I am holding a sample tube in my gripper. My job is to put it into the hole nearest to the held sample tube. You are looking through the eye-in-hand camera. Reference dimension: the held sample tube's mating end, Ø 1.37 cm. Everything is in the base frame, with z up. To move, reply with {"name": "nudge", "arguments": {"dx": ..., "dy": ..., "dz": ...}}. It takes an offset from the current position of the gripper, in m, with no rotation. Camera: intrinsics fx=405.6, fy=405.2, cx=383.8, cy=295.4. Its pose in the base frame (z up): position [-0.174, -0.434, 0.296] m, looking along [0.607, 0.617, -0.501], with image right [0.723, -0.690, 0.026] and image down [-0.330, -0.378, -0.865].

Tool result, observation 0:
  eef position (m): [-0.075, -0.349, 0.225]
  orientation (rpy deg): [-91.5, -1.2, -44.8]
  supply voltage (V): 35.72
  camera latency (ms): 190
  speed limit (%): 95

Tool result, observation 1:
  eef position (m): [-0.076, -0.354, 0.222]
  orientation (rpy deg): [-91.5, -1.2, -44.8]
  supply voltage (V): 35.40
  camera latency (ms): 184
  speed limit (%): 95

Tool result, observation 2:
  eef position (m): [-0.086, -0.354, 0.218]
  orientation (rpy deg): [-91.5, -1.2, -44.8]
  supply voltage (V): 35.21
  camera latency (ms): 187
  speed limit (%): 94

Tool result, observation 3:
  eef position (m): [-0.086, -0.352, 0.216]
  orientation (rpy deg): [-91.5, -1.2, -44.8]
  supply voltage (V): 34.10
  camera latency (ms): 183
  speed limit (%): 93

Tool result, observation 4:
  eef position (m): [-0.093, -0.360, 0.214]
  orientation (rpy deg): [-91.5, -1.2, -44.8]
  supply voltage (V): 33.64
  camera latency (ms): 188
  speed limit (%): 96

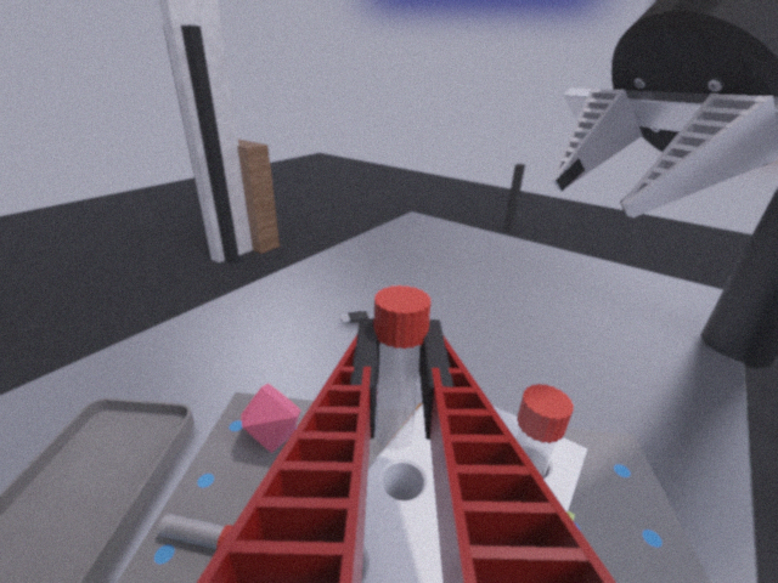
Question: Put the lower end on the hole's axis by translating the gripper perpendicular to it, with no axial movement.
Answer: {"name": "nudge", "arguments": {"dx": -0.002, "dy": -0.007, "dz": 0.000}}
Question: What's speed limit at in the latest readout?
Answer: 96%
